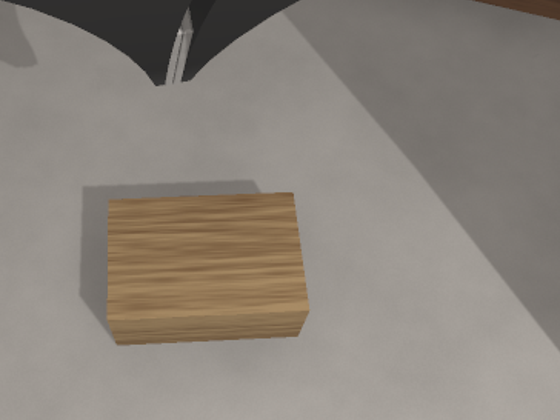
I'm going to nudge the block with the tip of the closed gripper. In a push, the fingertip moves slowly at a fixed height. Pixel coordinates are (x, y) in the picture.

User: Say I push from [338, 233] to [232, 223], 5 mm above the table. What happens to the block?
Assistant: It slides, and turns counterclockwise by about 15° (seen from above).
